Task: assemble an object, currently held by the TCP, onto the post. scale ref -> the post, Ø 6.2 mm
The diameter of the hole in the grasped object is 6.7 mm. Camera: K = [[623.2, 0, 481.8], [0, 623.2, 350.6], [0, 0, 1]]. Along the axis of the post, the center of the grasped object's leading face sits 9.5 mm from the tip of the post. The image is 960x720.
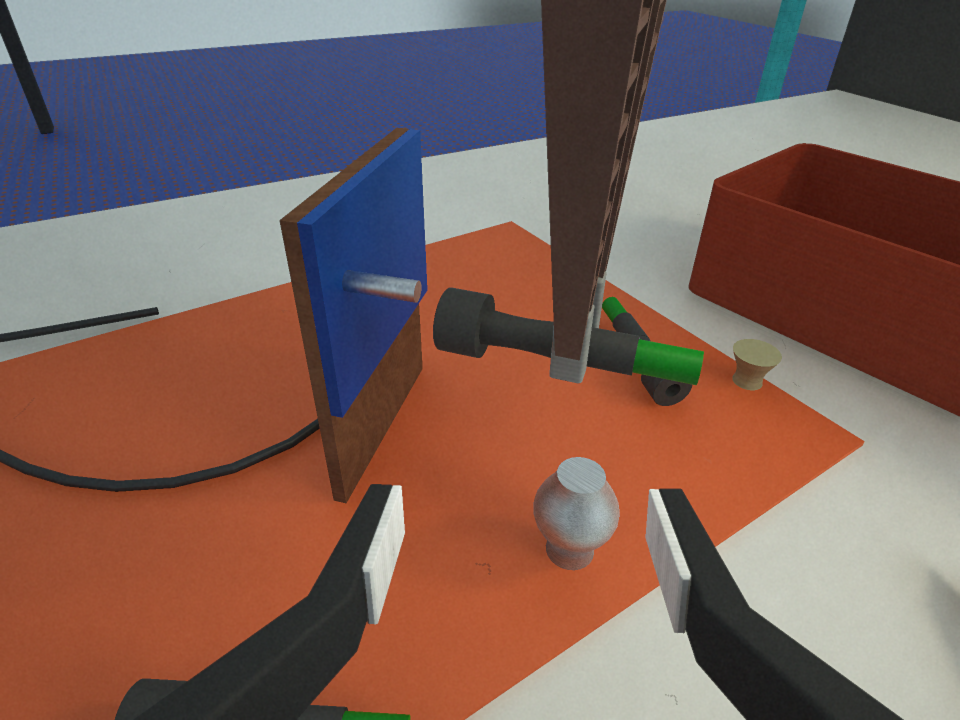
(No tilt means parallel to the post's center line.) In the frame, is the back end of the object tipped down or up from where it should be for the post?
down
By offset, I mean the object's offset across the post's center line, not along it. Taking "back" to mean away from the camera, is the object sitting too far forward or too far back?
too far forward
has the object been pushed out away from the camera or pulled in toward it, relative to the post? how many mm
pulled in toward the camera, 2.0 mm
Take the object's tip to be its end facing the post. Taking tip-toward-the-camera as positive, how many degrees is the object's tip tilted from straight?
-3 degrees
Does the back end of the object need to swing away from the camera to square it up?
Yes
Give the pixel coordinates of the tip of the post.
(417,291)
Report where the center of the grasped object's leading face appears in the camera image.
(444,318)
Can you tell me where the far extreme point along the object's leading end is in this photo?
(454,319)
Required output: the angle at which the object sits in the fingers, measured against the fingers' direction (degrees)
90 degrees
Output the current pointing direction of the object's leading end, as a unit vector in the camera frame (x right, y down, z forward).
[-0.95, -0.19, 0.25]
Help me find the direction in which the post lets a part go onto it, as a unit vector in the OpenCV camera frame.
[-0.97, -0.17, 0.20]
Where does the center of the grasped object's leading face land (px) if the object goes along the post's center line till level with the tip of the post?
(412,313)
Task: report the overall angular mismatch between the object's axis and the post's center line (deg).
4 degrees
